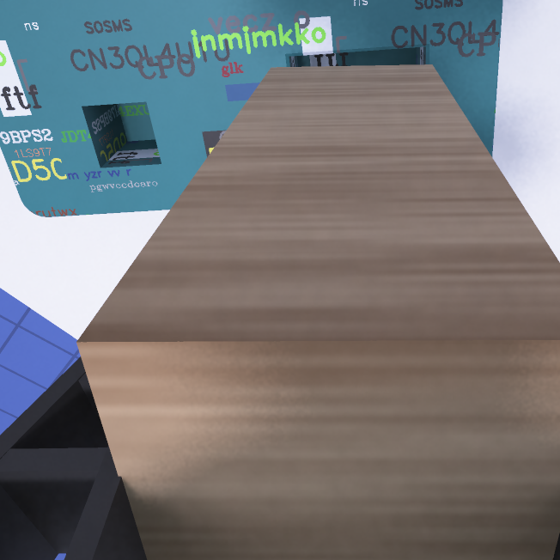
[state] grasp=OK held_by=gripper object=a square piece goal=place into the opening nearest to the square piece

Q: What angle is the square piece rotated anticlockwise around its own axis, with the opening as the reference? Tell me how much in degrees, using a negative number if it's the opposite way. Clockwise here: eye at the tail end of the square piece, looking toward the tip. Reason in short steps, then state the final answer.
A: Across its tip, its midline runs from (277, 145) to (428, 143)
Matched to the opening, that would run from (277, 148) to (428, 139)
So it's rolled about 3° clockwise
Answer: -3
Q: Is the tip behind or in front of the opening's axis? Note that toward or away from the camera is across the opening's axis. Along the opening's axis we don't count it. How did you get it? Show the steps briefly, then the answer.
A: Tip at (352, 144), opening at (360, 119)
Gap along the axis ≈ 32.6 mm
Pushed straight in, it lands at (351, 110)
Its miss has a component of 9.8 px toward the viewer
Scale that way ≈ 3.03 px/mm
Offset = 9.8 / 3.03 = 3.2 mm
Answer: in front
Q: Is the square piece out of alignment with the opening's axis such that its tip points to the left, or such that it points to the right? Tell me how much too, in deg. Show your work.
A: Tip at (352, 144)
50 mm back along its center line: (350, 222)
If it were straight, that would be at (355, 228)
The difference has a component of 4.5 px to the left
At about 5.07 px/mm, that's 4.5 / 5.07 = 0.9 mm
Its tail end leans asin(0.9 / 50) = 1° that way, so its tip points to the right
Answer: 1° right
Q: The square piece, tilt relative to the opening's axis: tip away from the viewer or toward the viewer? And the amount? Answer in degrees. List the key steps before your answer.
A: Tip at (352, 144)
50 mm back along its center line: (350, 222)
If it were straight, that would be at (355, 228)
The difference has a component of 5.8 px toward the viewer
At about 4.52 px/mm, that's 5.8 / 4.52 = 1.3 mm
Its tail end leans asin(1.3 / 50) = 1° that way, so its tip points away from the viewer
Answer: 1° away
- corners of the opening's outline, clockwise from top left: (288, 57), (426, 47), (425, 176), (303, 184)
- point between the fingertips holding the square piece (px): (347, 310)
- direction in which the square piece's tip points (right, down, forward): [0.02, -0.48, 0.88]
